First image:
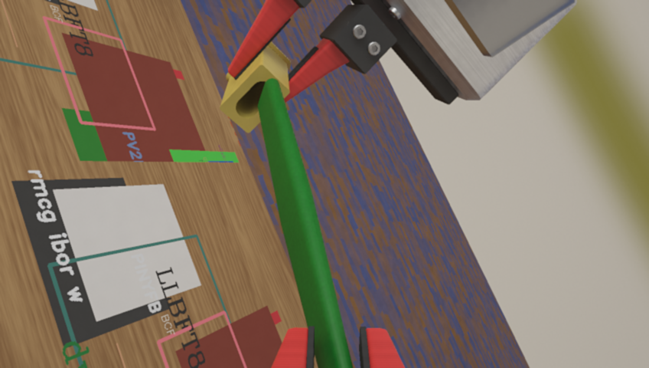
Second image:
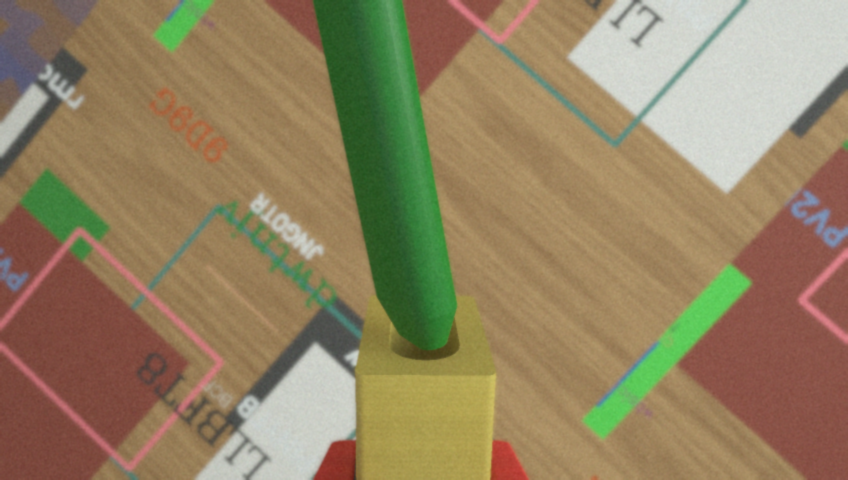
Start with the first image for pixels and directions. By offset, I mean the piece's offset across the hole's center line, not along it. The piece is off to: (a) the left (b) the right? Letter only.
b
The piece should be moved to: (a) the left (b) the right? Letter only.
a
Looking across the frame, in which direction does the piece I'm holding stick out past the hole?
To the right.
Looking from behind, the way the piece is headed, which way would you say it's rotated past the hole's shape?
Counterclockwise.
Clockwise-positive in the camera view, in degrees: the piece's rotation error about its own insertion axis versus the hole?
-26°
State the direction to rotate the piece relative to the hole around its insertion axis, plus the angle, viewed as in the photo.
clockwise, 26°
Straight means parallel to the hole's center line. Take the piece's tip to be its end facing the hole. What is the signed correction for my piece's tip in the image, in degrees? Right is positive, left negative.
8°
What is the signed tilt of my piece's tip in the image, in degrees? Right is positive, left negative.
-8°
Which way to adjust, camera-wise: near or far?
Far.
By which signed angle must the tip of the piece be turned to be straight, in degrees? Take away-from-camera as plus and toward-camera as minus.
+8°
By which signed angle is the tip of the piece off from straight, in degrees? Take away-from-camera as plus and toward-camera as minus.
-8°
